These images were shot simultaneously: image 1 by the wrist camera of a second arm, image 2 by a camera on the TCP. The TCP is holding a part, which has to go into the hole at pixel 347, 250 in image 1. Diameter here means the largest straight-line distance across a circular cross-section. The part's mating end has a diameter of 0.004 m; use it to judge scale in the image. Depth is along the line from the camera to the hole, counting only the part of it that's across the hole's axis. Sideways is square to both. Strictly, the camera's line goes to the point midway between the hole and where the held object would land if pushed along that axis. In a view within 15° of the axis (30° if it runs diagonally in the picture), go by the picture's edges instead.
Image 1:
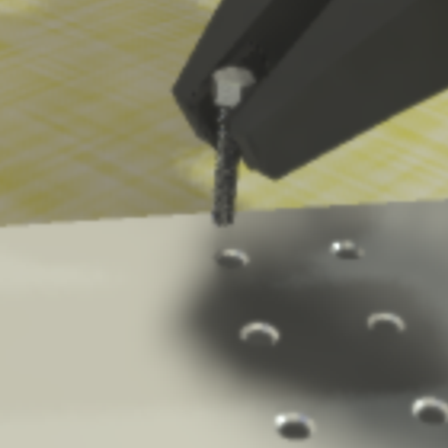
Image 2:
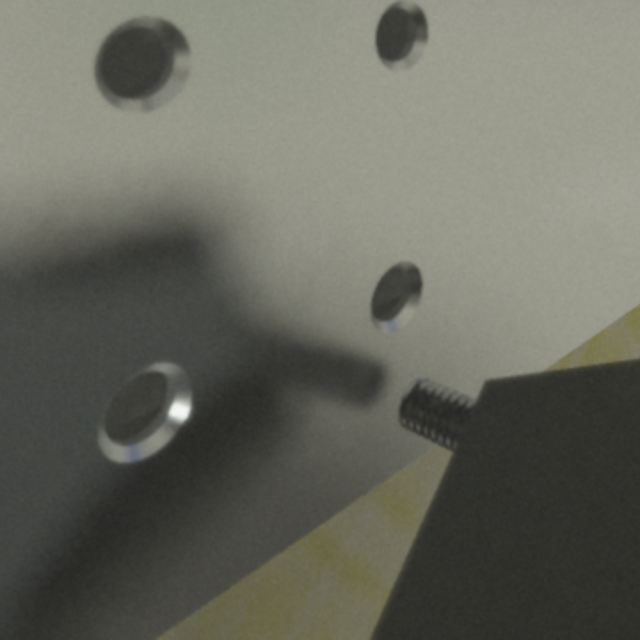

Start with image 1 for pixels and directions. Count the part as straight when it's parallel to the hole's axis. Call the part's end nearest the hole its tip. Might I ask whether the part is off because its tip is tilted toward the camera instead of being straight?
No
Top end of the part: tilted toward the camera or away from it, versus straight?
Toward
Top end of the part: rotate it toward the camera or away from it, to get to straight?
Away
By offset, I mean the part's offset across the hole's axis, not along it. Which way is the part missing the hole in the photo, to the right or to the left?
It's missing it to the left.
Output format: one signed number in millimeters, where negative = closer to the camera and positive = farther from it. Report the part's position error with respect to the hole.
1.8
